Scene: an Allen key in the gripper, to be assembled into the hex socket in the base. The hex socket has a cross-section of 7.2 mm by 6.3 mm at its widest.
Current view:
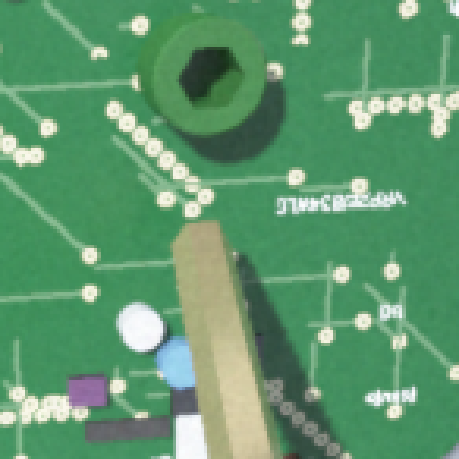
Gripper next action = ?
Swing the Allen key's back end 6 degrees right and 17 degrees up in the image, pivoting on its tip. Shift the Allen key 17.4 mm up in the image. Then guide it straight in.
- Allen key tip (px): (200, 242)
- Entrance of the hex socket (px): (211, 78)
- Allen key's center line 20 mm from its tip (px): (222, 348)
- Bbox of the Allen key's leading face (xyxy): [172, 220, 228, 265]
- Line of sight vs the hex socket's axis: 16 degrees
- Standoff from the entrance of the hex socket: 1.0 mm
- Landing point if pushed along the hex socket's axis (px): (198, 240)
